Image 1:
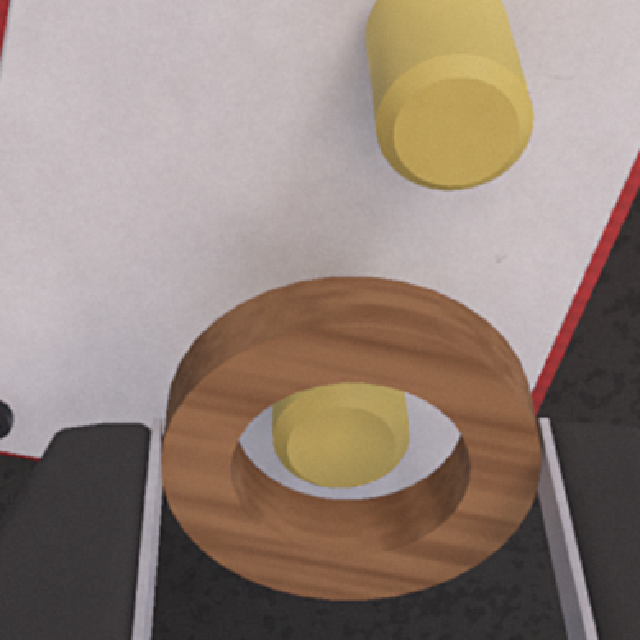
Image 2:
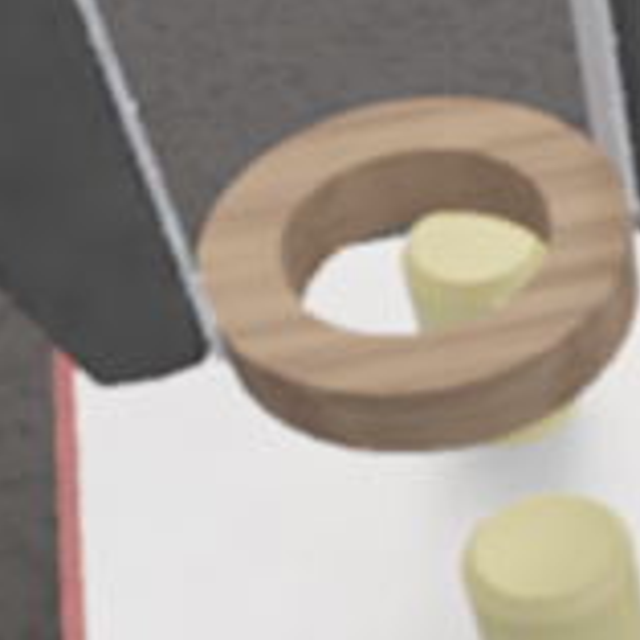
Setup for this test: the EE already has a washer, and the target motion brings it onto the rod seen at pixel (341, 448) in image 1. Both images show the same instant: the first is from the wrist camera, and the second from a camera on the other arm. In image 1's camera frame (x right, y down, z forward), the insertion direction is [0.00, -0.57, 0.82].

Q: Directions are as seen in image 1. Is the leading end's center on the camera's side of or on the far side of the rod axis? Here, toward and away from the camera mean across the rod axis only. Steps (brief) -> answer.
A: Image 1: leading end at (348, 418), rod at (341, 448)
Image 2: leading end at (435, 303), rod at (544, 544)
Let g be the gap along the axis, d the offset away from image 1's camera, and s the offset to the right in image 1
s ≈ 0.8 mm
In image 1 it looks -2.6 mm out along the axis: 0.67 g + 0.74 d = -2.6
In image 2 it looks 19.8 mm out along the axis: 0.68 g - 0.7 d + 0.23 s = 19.8
Solving: g = 13.1 mm, d = -15.3 mm
So: camera's side
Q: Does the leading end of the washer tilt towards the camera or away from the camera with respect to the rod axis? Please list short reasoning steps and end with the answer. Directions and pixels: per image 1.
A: If it were straight, the washer would be seen about 41° from end-on
It's seen about 43° from end-on
Its rear end leans 43 - 41 = 2° away from the camera, so its leading end points towards the camera
So: towards
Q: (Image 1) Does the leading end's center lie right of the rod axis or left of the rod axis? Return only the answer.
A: right
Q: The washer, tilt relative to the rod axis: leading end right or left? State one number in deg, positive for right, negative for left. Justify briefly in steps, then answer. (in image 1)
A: Leading end at (348, 418)
10 mm back along its center line: (351, 500)
If it were straight, that would be at (353, 497)
The difference has a component of 2.6 px left
At about 12.11 px/mm, that's 2.6 / 12.11 = 0.2 mm
Its rear end leans asin(0.2 / 10) = 1° that way, so its leading end points right
So: 1
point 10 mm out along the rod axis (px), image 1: (345, 519)
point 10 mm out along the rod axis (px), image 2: (523, 454)
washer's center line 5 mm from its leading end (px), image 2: (421, 254)
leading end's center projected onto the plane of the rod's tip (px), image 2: (466, 424)
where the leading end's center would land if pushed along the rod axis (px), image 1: (342, 327)
